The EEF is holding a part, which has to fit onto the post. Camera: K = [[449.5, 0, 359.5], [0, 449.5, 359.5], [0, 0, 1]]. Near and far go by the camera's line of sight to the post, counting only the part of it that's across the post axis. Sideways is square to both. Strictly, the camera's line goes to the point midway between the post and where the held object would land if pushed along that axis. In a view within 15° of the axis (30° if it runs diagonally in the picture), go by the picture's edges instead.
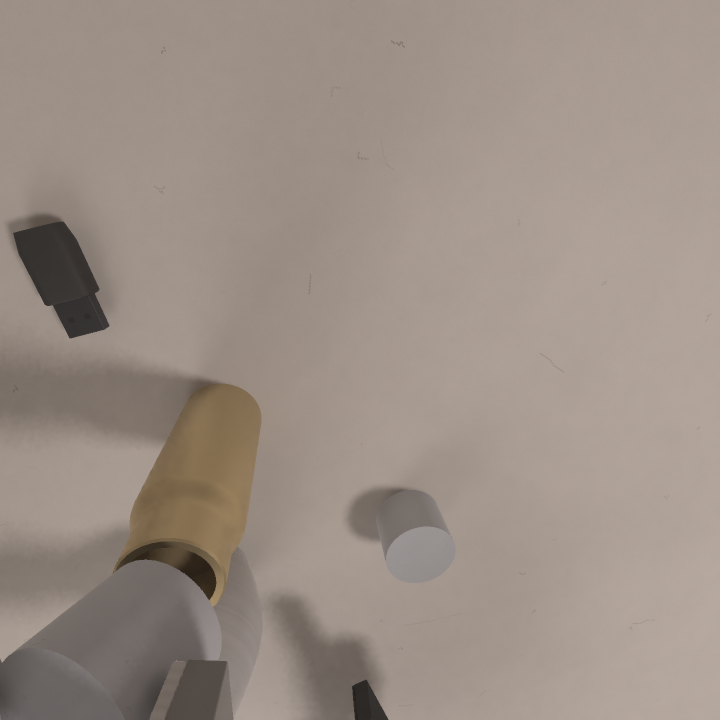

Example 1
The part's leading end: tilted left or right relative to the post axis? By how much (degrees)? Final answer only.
26° right
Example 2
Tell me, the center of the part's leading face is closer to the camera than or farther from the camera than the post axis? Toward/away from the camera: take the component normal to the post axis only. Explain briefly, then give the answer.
Leading end at (162, 621), post at (169, 583)
Gap along the axis ≈ 7.4 mm
Pushed straight on, it lands at (171, 592)
Its miss has a component of 8.7 px farther from the camera
Scale that way ≈ 3.48 px/mm
Offset = 8.7 / 3.48 = 2.5 mm
So: farther
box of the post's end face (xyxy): [113, 541, 224, 622]
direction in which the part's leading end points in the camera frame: [0.28, -0.18, 0.94]
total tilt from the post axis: 26°
